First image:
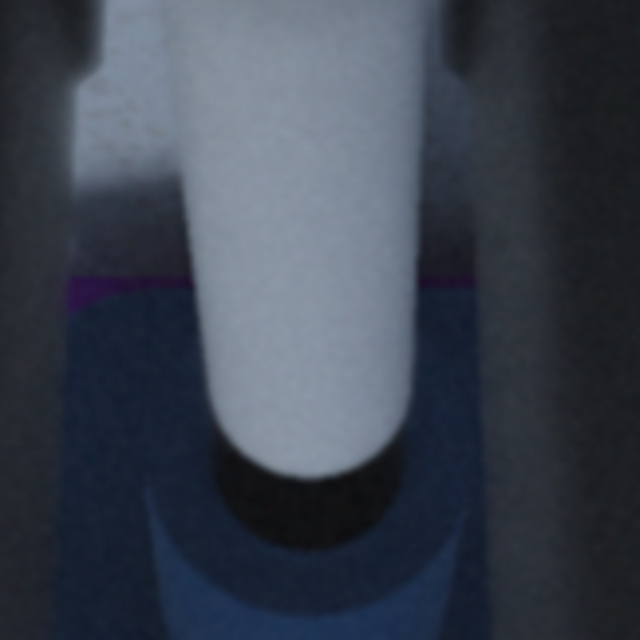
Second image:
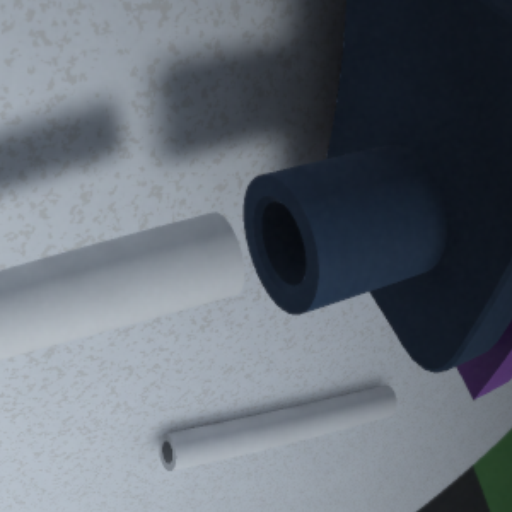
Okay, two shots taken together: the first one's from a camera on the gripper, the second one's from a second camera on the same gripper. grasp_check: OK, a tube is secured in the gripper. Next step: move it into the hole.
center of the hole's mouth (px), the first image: [308, 446]
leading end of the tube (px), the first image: [310, 375]
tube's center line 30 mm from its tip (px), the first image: [298, 116]
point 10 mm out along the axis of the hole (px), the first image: [310, 385]
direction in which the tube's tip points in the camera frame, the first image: [0.03, 0.60, 0.80]
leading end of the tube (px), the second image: [224, 253]
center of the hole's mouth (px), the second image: [278, 245]
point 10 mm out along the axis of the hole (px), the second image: [220, 261]
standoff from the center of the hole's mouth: 0.009 m
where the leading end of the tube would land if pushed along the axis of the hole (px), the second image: [274, 239]
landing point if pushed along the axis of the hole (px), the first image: [308, 428]
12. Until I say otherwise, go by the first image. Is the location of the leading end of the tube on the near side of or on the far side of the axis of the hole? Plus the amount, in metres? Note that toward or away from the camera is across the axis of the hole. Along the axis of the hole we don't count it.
far side, 0.001 m
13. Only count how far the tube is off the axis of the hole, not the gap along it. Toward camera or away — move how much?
1 mm toward the camera.
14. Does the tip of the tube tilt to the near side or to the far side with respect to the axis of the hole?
near side
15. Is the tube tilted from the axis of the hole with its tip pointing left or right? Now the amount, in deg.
right, 2°
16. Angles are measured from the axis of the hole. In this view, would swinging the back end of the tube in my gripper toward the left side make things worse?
Yes
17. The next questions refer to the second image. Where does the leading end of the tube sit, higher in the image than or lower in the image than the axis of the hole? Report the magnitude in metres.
higher, 0.001 m
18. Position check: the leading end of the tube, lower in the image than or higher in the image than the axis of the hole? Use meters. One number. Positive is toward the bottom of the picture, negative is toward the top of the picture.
-0.001
